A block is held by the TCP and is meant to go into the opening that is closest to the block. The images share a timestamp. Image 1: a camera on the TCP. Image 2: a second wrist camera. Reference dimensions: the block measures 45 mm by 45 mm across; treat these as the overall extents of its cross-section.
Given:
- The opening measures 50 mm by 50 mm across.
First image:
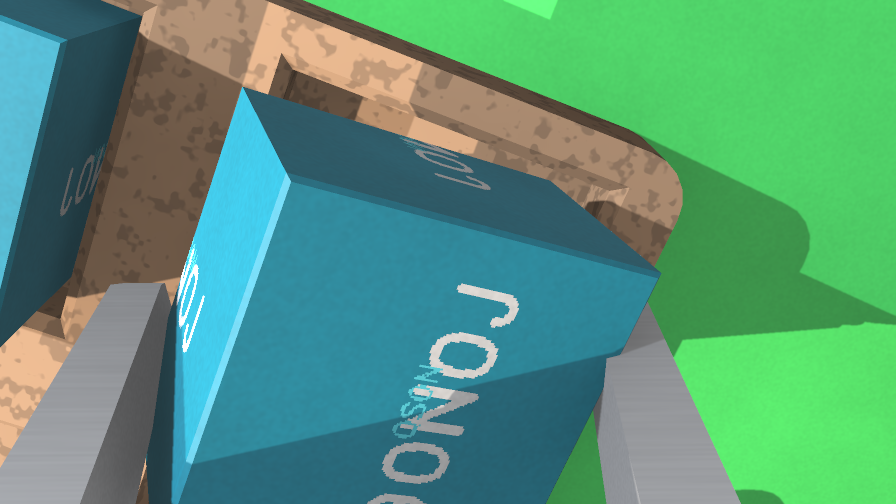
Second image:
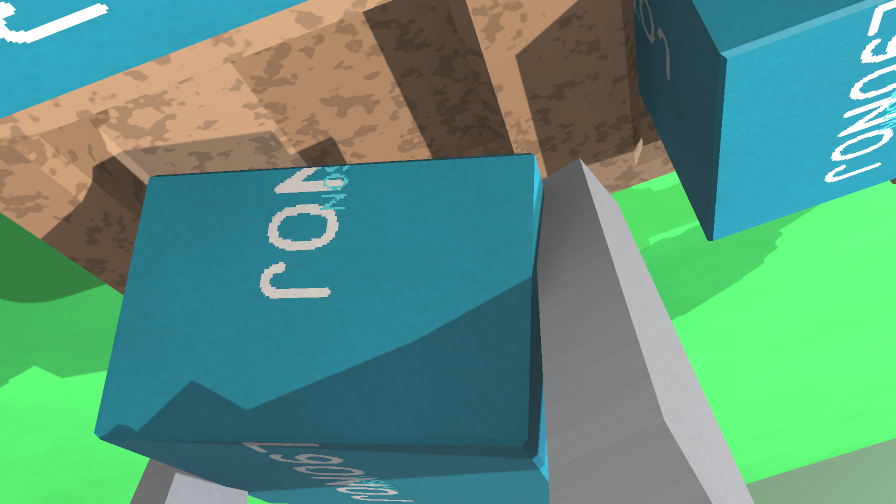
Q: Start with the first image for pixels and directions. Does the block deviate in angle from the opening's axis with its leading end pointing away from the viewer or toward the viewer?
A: Toward
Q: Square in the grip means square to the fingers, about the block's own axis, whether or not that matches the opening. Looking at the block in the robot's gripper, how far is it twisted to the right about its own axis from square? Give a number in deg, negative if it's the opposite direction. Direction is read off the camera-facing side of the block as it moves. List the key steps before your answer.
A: Across its leading end, its midline runs from [193, 251] to [485, 314]
Square in the fingers, that would run from [187, 310] to [497, 262]
So it's rolled about 23° to the right
Final answer: 23
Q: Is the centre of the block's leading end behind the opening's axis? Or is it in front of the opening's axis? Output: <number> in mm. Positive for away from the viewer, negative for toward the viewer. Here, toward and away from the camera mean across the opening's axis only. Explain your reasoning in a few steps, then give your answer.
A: The first image: leading end at [350, 285], opening at [395, 284]
The second image: leading end at [389, 244], opening at [315, 179]
Let g be the gap along the axis, d the offset away from the first image's camera, and s the offset to the right in the first image
s ≈ -6.5 mm
In the first image it looks 0.6 mm out along the axis: 0.38 g + 0.92 d + 0.06 s = 0.6
In the second image it looks 10.4 mm out along the axis: 0.83 g - 0.5 d + 0.25 s = 10.4
Solving: g = 12.1 mm, d = -3.9 mm
Final answer: -3.9
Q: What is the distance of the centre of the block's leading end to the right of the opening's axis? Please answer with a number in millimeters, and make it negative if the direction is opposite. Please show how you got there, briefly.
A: Leading end at [350, 285], opening at [395, 284]
Gap along the axis ≈ 12.2 mm
Pushed straight in, it lands at [356, 255]
Its miss has a component of 42.5 px to the left
Scale that way ≈ 6.58 px/mm
Offset = 42.5 / 6.58 = 6.5 mm
Final answer: -6.5
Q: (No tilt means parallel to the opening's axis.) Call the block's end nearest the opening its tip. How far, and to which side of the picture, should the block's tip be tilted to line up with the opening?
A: 19° to the right
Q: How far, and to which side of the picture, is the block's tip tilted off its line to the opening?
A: 19° to the left
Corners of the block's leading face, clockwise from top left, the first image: [244, 90], [543, 181], [431, 435], [146, 394]
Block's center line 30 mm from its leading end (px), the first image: [414, 408]
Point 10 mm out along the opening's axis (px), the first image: [393, 310]
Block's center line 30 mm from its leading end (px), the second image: [368, 473]
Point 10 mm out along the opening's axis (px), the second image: [330, 241]
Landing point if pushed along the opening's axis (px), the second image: [369, 170]
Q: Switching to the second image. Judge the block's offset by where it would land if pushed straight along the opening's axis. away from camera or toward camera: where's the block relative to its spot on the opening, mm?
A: away from camera, 0.9 mm
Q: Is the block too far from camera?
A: Yes
